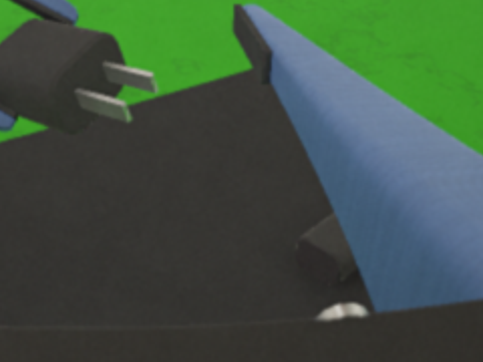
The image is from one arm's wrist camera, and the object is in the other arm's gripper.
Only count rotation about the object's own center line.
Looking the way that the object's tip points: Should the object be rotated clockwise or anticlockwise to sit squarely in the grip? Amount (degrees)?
19 degrees clockwise

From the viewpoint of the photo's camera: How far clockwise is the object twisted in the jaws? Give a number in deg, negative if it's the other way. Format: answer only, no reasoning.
19

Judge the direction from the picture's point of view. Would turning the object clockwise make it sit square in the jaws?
no

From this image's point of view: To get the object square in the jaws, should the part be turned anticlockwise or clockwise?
anticlockwise
